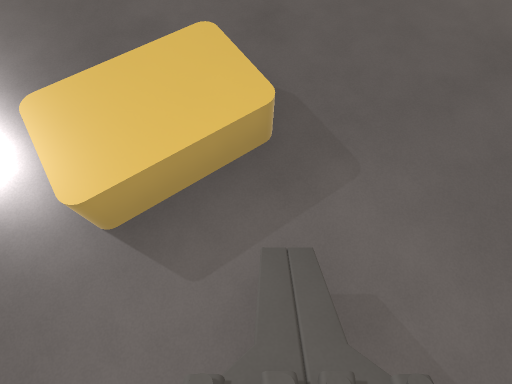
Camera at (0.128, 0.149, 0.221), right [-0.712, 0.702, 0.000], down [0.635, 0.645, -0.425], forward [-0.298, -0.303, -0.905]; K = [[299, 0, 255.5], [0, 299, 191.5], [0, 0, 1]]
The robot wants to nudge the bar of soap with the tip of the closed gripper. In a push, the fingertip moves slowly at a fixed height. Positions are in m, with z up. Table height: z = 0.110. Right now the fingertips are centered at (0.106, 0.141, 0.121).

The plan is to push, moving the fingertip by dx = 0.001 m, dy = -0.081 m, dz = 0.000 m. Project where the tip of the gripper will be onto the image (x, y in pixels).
(140, 123)

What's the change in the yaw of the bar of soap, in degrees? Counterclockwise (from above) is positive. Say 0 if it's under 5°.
-30

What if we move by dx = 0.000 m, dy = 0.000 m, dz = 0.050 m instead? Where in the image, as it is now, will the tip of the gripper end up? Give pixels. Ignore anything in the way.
(311, 203)

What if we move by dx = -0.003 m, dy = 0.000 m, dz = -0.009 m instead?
(289, 261)
